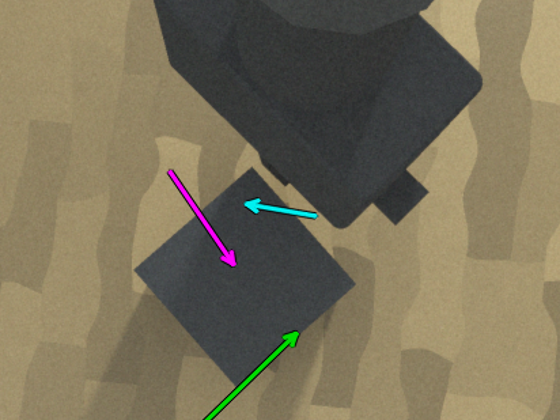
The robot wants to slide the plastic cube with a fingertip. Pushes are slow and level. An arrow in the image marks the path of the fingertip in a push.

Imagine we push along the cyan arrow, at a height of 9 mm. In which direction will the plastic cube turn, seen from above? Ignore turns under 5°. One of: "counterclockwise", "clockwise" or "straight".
counterclockwise
